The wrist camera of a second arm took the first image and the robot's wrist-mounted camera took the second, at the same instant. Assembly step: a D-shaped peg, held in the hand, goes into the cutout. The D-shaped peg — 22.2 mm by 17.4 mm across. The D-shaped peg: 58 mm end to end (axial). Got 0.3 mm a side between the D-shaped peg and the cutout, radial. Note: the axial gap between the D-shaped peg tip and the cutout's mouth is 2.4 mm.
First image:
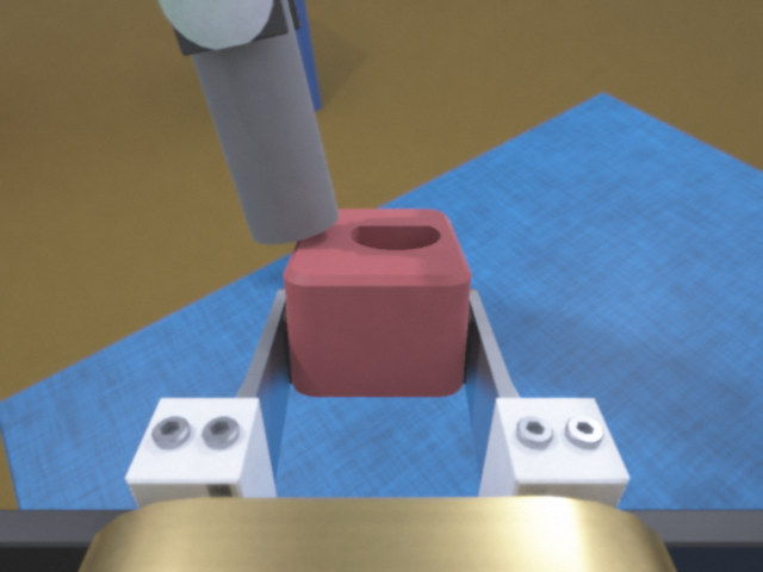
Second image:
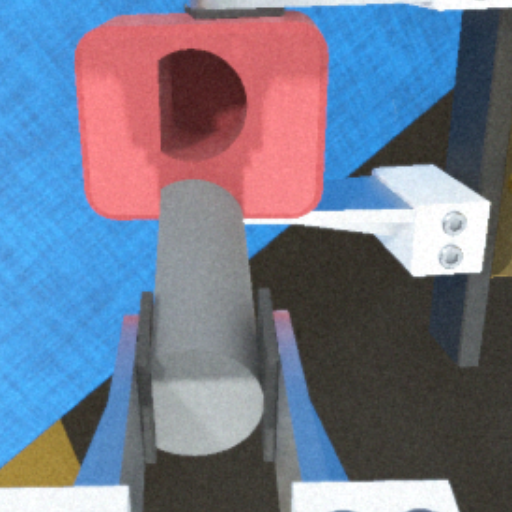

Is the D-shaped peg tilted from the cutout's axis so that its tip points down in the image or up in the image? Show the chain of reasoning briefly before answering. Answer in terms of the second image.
Tip at [192, 226]
50 mm back along its center line: [193, 374]
If it were straight, that would be at [170, 325]
The difference has a component of 51.2 px down in the image
At about 5.48 px/mm, that's 51.2 / 5.48 = 9.3 mm
Its tail end leans asin(9.3 / 50) = 11° that way, so its tip points up in the image
Answer: up
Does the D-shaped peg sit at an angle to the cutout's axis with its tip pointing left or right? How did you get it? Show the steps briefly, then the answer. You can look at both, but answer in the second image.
Tip at [192, 226]
50 mm back along its center line: [193, 374]
If it were straight, that would be at [170, 325]
The difference has a component of 22.6 px right
At about 6.13 px/mm, that's 22.6 / 6.13 = 3.7 mm
Its tail end leans asin(3.7 / 50) = 4° that way, so its tip points left
Answer: left
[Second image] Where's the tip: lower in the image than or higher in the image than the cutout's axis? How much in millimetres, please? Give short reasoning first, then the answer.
Tip at [192, 226], cutout at [191, 106]
Gap along the axis ≈ 2.4 mm
Pushed straight in, it lands at [193, 222]
Its miss has a component of 115.9 px down in the image
Scale that way ≈ 4.67 px/mm
Offset = 115.9 / 4.67 = 24.8 mm
Answer: lower, 24.8 mm
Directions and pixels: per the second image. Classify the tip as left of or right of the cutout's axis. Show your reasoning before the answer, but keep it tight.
Tip at [192, 226], cutout at [191, 106]
Gap along the axis ≈ 2.4 mm
Pushed straight in, it lands at [193, 222]
Its miss has a component of 3.1 px right
Scale that way ≈ 4.73 px/mm
Offset = 3.1 / 4.73 = 0.7 mm
Answer: right
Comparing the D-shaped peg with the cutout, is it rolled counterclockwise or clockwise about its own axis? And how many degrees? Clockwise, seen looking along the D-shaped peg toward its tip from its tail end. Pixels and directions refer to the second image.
0°
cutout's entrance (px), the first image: [395, 234]
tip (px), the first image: [295, 224]
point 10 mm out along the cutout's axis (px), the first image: [395, 195]
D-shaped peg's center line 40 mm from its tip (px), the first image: [246, 52]
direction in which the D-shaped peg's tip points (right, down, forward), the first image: [0.19, 0.86, 0.47]
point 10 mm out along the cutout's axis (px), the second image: [187, 116]
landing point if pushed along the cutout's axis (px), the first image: [296, 233]
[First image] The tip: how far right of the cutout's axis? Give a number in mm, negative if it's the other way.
-24.8
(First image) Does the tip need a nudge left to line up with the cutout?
no
